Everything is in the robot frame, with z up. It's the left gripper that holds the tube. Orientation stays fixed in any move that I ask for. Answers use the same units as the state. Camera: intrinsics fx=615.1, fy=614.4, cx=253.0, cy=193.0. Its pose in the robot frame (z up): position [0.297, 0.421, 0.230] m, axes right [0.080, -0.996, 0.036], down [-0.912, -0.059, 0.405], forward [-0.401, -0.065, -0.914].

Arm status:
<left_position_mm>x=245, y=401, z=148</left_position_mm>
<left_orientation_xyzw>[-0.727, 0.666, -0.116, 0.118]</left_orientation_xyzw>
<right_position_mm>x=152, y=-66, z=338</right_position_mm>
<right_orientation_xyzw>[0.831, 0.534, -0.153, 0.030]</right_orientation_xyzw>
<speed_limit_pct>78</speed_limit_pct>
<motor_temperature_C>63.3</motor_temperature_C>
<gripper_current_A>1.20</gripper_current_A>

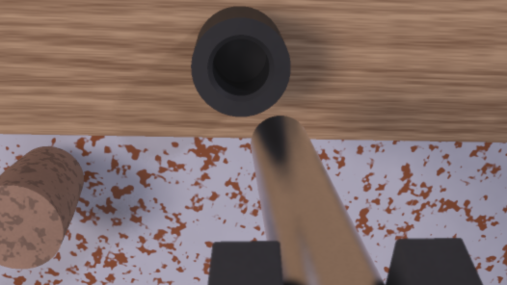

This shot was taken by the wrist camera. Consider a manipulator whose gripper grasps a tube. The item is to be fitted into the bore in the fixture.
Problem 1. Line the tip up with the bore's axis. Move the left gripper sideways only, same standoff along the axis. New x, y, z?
x=260, y=413, z=148
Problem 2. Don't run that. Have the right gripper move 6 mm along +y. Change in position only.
x=0, y=6, z=0
